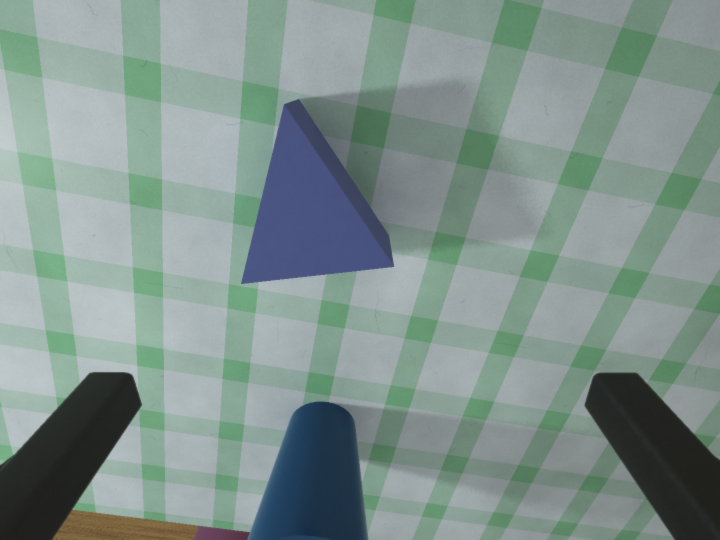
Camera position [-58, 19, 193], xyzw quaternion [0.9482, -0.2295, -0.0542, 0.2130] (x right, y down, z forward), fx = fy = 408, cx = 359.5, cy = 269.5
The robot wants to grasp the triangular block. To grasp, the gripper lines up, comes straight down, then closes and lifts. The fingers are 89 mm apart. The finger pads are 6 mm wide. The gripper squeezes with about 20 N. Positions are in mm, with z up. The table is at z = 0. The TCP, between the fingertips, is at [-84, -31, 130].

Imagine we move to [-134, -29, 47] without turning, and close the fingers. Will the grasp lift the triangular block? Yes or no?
No

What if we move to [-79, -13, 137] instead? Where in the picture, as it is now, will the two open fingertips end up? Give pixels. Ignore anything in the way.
[70, 332] and [612, 332]

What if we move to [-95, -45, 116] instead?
[170, 406] and [530, 406]
